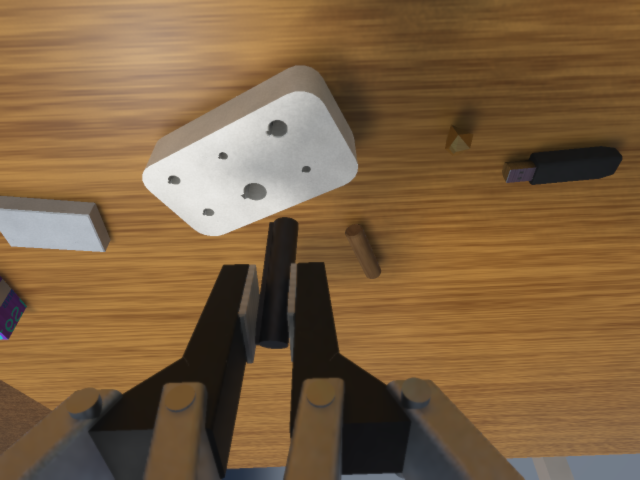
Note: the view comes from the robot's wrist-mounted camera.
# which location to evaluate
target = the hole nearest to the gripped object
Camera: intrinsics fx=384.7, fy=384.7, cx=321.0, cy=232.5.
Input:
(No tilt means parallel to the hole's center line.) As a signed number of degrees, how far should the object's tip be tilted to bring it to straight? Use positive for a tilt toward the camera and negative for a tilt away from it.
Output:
-10.7°
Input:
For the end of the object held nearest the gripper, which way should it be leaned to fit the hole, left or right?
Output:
right
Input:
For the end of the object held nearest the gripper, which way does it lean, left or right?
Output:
left
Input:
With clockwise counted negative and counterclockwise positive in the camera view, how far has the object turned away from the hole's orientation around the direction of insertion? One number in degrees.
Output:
-27.2°
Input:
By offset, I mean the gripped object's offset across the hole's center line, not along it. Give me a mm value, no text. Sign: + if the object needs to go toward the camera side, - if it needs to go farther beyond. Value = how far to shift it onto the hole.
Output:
-3.2
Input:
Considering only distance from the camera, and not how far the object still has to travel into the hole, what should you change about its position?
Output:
Move it farther from the camera
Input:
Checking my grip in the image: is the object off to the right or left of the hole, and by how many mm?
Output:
Right, 4.7 mm
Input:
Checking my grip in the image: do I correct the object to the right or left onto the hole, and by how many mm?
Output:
Left, 4.7 mm
